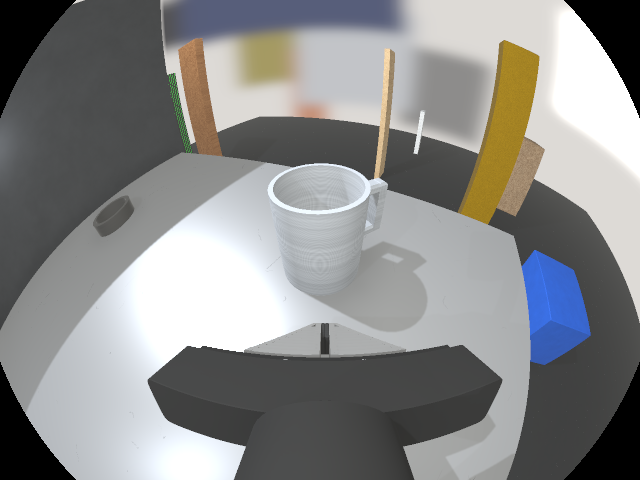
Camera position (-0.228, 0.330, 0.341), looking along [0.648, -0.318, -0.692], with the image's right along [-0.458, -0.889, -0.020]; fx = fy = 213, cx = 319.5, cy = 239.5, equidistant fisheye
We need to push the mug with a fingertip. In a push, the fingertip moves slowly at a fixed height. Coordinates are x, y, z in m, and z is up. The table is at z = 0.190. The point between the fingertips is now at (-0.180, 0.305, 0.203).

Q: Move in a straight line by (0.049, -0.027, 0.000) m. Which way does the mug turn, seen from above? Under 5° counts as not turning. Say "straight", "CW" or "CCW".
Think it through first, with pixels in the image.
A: The push goes from (325, 331) to (326, 268).
In the image, it goes mostly up.
The center of mass is at (327, 232). Projected to the push's height, it's at (327, 251).
The push's line passes through the center of mass.
Pushing up, through the center of mass, slides it with almost no turn.
Answer: straight
